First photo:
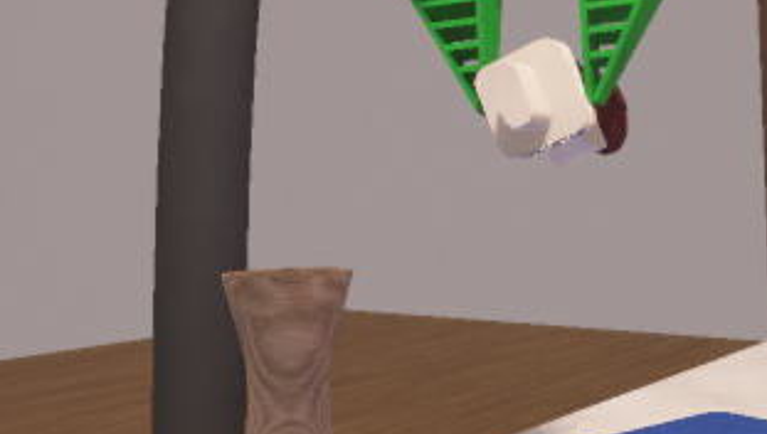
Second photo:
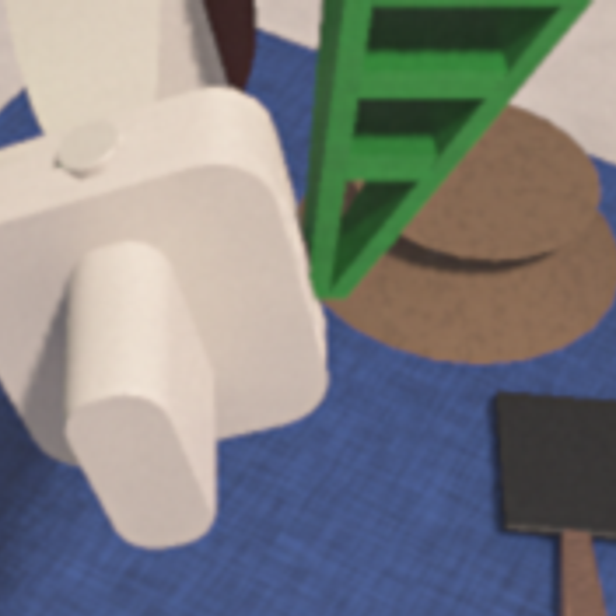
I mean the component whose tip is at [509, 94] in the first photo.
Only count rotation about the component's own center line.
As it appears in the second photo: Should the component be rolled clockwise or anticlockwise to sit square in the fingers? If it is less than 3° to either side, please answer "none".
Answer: clockwise
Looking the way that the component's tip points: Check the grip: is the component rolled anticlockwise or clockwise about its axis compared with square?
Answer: clockwise
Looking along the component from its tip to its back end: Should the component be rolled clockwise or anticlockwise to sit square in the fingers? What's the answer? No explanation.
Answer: clockwise
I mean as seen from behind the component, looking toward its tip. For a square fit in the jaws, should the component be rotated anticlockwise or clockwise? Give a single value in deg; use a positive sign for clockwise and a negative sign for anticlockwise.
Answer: -19
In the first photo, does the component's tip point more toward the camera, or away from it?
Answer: toward
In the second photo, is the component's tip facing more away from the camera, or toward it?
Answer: toward
